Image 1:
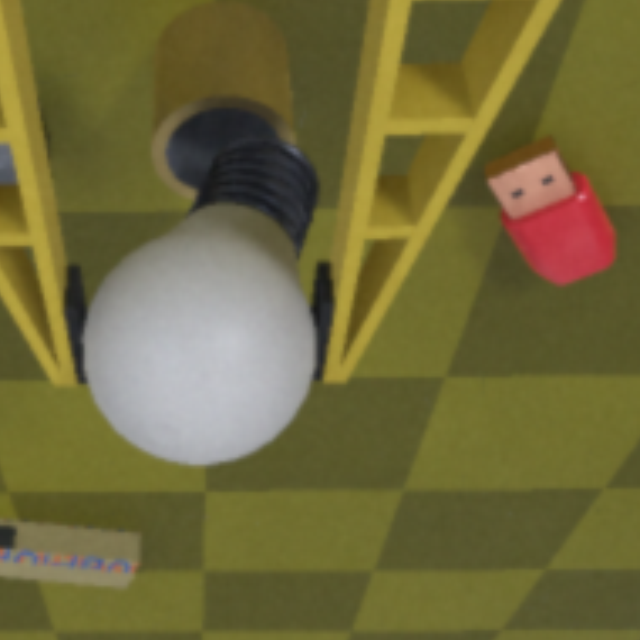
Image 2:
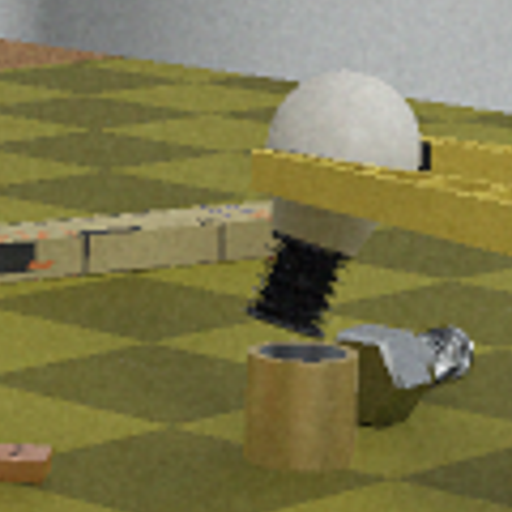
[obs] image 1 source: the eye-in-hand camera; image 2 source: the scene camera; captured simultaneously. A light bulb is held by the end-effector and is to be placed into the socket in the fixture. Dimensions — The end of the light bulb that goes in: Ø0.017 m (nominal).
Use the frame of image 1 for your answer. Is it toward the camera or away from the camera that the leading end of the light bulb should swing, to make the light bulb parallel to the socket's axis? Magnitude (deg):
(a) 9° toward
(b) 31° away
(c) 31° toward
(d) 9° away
a
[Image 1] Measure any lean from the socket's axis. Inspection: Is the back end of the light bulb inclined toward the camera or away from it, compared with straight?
The back end is inclined 9° toward the camera.
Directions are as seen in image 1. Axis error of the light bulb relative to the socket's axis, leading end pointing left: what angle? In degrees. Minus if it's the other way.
-16
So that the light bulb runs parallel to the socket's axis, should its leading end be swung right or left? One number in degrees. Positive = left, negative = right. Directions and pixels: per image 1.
16
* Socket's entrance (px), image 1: [223, 153]
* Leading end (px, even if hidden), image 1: [265, 181]
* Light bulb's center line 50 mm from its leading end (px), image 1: [165, 433]
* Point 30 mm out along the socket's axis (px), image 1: [228, 310]
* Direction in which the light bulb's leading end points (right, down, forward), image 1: [0.29, -0.75, 0.60]
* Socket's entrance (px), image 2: [303, 351]
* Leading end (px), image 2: [284, 326]
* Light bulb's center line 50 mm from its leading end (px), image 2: [368, 76]
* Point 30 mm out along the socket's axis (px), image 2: [310, 198]
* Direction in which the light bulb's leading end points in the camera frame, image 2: [-0.32, 0.94, 0.13]
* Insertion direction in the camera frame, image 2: [-0.03, 0.96, 0.27]
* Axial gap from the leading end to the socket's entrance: 6 mm
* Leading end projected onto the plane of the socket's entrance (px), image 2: [282, 356]
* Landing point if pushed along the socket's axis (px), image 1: [263, 153]
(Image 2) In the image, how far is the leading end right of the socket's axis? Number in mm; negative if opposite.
-4
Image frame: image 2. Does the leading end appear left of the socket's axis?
Yes
